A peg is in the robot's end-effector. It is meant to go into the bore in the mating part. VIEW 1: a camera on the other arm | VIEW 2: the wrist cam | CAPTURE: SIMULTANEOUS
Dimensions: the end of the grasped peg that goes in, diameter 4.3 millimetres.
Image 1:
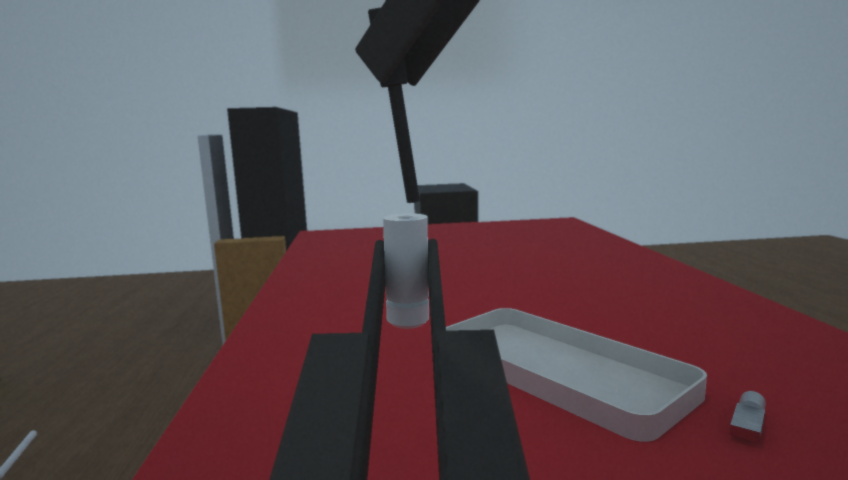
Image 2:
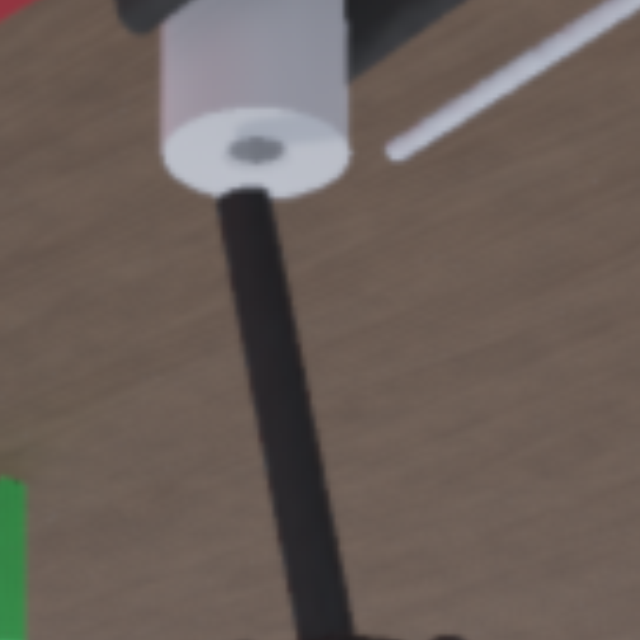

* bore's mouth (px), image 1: (405, 217)
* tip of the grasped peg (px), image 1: (413, 201)
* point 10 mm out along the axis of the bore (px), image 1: (404, 186)
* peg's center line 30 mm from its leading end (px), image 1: (398, 106)
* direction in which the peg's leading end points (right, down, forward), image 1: [0.15, 0.94, 0.29]
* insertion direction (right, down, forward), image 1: [0.02, 0.98, 0.21]
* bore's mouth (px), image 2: (256, 155)
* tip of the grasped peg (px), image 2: (243, 198)
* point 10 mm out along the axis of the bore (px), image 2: (259, 271)
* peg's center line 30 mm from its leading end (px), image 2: (313, 569)
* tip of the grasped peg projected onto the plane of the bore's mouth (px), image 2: (241, 137)
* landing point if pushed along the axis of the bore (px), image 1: (413, 217)

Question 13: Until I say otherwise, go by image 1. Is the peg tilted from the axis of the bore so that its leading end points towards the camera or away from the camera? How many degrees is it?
away, 4.9°

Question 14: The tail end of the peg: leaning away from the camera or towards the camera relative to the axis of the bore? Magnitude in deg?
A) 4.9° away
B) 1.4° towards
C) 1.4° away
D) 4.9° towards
D

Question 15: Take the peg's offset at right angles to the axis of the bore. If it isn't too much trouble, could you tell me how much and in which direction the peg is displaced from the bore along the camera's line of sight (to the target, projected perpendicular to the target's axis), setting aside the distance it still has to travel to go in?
0.9 mm toward the camera

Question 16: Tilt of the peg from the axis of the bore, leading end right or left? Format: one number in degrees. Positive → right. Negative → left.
7.7

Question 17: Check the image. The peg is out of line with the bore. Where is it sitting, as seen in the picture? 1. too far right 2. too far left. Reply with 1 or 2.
1
